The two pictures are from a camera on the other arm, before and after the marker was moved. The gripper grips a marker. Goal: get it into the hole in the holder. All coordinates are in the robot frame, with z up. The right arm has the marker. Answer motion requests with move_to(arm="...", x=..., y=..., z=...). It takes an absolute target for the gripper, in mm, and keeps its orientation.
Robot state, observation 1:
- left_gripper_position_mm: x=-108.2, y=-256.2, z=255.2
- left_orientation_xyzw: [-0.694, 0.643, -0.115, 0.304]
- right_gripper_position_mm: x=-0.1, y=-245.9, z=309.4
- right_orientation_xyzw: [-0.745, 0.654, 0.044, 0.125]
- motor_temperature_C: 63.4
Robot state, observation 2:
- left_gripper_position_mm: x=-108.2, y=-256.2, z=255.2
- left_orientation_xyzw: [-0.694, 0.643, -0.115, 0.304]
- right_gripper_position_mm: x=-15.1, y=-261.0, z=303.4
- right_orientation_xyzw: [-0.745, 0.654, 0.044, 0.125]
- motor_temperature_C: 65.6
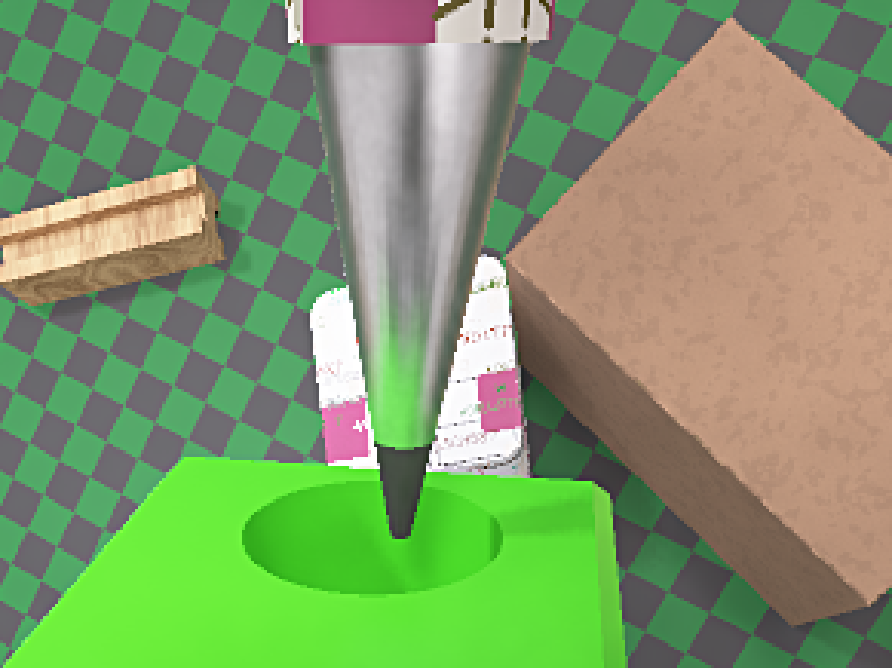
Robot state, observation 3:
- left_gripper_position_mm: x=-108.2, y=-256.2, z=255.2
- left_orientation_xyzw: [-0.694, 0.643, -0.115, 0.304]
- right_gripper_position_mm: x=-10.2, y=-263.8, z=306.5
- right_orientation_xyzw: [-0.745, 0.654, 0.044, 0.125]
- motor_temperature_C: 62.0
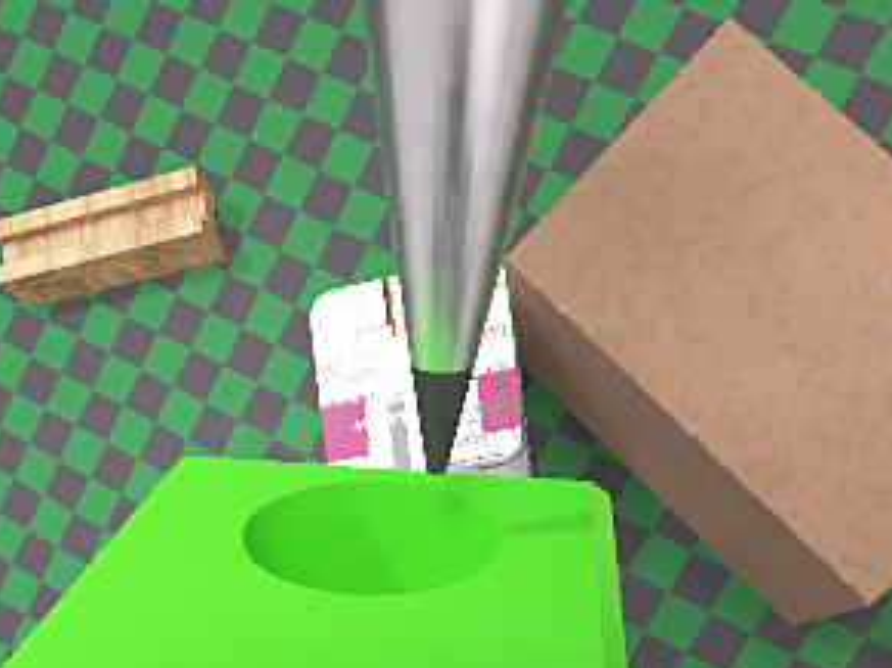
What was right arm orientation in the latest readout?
[-0.745, 0.654, 0.044, 0.125]
